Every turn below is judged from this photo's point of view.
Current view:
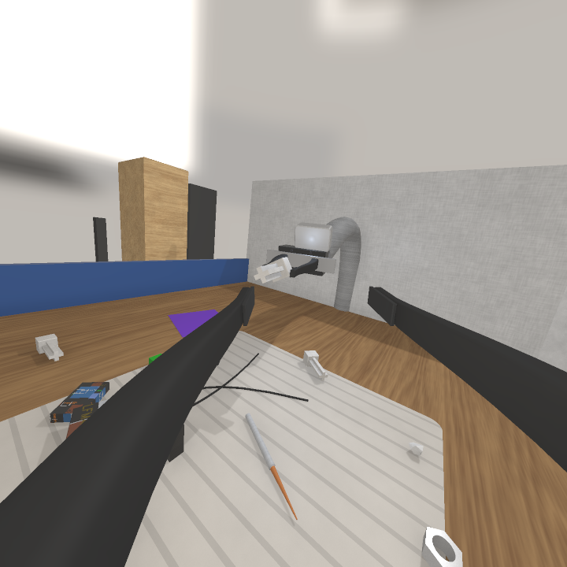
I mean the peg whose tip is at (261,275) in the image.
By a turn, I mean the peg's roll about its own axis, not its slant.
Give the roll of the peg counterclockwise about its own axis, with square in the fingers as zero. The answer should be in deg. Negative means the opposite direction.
31
